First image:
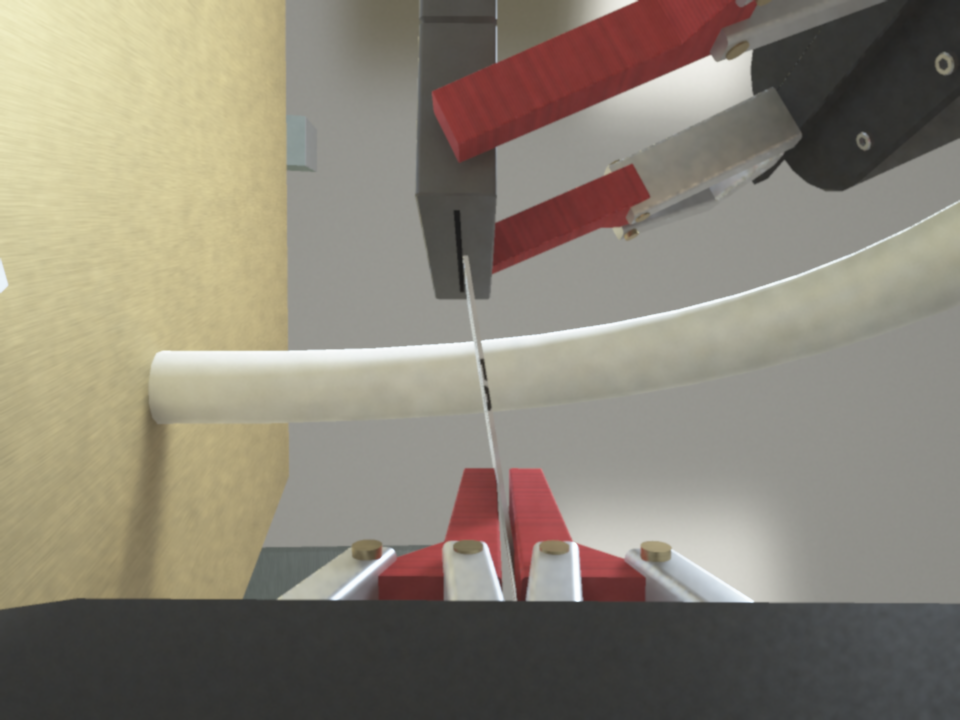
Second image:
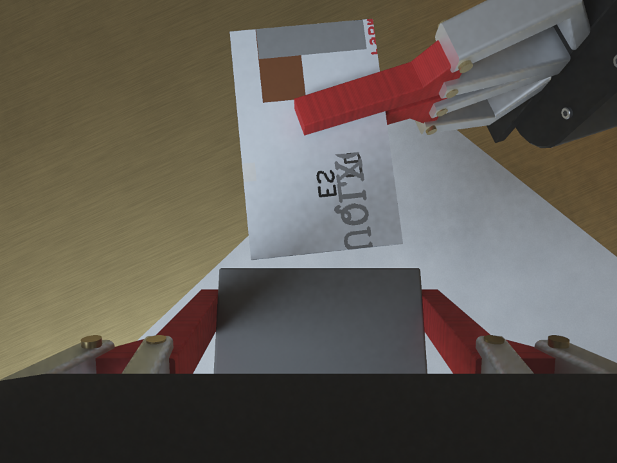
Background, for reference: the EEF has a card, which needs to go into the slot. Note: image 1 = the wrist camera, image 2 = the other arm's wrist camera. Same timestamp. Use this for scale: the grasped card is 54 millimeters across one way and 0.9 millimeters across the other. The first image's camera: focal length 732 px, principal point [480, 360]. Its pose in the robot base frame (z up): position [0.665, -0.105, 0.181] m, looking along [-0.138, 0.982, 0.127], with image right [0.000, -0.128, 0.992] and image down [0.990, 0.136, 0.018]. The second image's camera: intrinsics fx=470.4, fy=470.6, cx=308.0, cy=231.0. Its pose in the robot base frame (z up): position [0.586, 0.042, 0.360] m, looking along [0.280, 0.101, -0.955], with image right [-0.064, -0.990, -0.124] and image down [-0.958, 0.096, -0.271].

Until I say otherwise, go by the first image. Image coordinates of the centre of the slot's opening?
[459, 257]

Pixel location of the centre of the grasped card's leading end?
[467, 283]

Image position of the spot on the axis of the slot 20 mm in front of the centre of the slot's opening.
[459, 343]

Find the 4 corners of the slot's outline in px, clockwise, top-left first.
[453, 212], [460, 212], [464, 291], [459, 291]

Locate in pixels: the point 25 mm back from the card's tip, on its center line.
[485, 393]

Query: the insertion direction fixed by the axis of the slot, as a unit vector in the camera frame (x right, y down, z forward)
[0.00, -0.98, 0.20]

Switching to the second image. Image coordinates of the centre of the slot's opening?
[319, 272]

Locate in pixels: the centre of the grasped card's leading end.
[327, 252]

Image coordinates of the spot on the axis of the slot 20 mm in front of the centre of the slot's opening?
[319, 218]

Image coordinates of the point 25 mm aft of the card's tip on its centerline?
[319, 183]

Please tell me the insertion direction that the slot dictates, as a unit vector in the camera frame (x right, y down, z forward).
[0.00, 0.96, -0.29]

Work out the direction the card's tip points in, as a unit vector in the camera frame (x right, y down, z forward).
[0.11, 0.99, -0.13]

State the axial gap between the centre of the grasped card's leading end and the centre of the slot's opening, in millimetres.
6.9 mm

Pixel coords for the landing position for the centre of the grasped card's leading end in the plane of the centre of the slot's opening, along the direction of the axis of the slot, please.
[327, 271]

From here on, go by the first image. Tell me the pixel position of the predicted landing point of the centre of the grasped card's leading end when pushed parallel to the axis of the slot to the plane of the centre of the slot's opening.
[467, 253]

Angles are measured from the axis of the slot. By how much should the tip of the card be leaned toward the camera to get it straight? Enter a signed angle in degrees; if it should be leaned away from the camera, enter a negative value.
-6°

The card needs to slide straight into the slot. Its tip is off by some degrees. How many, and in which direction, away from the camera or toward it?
6 degrees, toward the camera.

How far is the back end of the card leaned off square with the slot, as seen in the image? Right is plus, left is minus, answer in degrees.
9°

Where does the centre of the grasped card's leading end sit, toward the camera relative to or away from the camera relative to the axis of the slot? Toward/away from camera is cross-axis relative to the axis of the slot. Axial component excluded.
Toward

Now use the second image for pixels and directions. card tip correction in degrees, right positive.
-6

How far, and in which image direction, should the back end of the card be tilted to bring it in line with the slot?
6° to the right
